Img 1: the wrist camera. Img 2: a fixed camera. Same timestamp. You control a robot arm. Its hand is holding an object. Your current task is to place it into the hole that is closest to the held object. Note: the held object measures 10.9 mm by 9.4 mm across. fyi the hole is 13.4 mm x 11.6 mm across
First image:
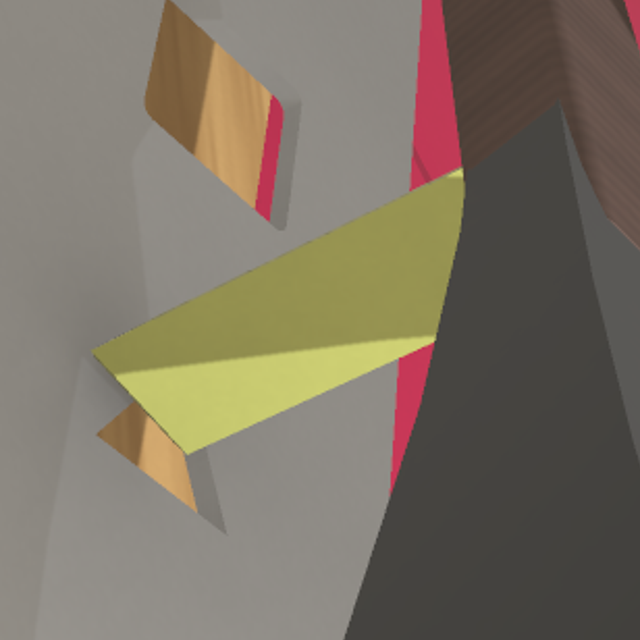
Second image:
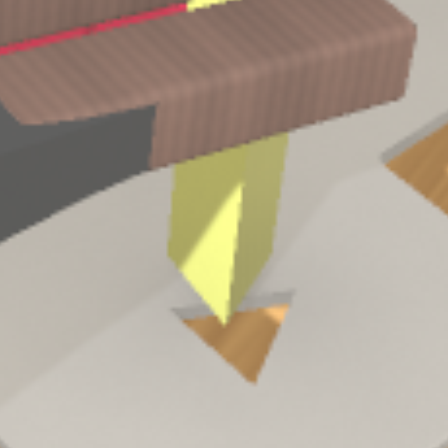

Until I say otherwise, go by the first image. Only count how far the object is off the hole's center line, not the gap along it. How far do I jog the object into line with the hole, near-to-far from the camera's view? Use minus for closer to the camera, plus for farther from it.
+1.7 mm

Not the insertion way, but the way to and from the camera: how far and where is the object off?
1.7 mm too close to the camera

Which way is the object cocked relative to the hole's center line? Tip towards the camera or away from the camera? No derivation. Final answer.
towards

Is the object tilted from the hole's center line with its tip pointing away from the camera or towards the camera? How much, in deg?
6° towards

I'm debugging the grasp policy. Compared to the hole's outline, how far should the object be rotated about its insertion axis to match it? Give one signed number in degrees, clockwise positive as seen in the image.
-7°
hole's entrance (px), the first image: [170, 441]
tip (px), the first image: [141, 375]
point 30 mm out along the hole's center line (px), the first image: [515, 270]
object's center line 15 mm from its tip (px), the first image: [317, 290]
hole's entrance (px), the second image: [239, 327]
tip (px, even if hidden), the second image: [221, 281]
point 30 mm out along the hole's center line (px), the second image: [234, 115]
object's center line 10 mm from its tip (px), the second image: [228, 217]
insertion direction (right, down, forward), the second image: [-0.01, 0.63, 0.78]
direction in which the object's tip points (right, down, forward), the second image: [-0.11, 0.61, 0.79]
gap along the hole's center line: 1.5 mm
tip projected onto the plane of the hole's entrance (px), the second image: [221, 291]
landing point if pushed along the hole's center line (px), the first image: [125, 383]

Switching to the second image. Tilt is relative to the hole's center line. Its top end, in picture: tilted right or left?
right

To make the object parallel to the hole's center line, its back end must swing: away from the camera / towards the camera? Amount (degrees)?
1° away
